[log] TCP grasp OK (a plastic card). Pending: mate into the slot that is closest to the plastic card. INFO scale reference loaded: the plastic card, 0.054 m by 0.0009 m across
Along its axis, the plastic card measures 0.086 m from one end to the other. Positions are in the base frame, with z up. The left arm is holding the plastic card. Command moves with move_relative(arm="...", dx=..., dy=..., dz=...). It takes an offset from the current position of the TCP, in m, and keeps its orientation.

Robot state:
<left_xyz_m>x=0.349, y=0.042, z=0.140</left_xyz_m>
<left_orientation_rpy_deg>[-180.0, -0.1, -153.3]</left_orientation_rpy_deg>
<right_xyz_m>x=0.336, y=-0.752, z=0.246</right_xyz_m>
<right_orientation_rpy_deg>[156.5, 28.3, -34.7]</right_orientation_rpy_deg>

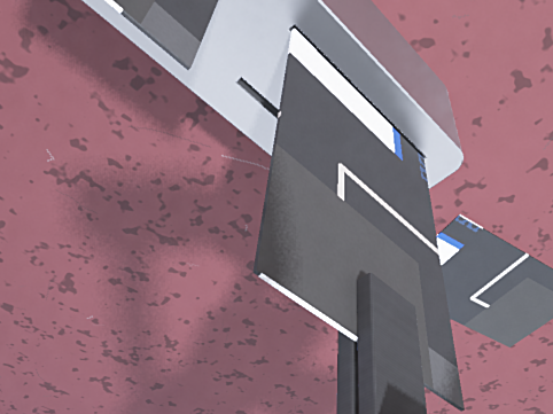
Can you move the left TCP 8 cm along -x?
move_relative(arm="left", dx=-0.080, dy=0.000, dz=0.000)

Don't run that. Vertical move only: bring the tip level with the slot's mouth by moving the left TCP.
move_relative(arm="left", dx=0.000, dy=0.000, dz=-0.001)
